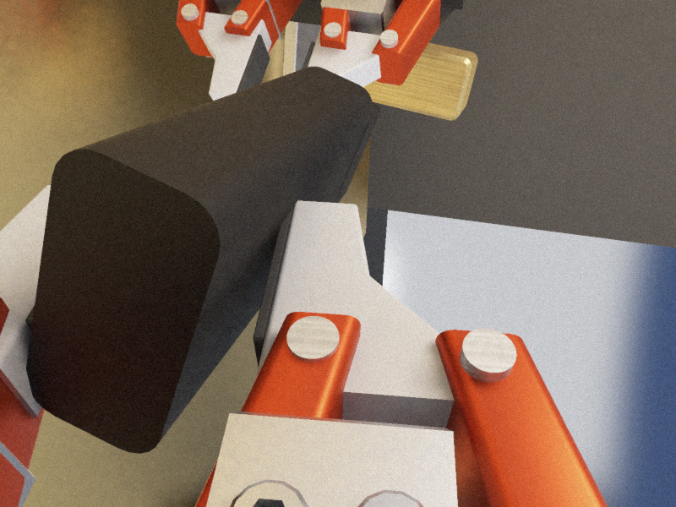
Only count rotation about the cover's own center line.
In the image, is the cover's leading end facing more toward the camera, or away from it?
Away
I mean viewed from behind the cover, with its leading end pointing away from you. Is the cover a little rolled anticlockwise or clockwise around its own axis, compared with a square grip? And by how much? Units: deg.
Clockwise, 20 degrees
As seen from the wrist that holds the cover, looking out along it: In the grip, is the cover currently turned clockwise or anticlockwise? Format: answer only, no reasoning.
Clockwise
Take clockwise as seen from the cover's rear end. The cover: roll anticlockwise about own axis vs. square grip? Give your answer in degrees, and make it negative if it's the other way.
-20
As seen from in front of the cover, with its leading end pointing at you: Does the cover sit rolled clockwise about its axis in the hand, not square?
No
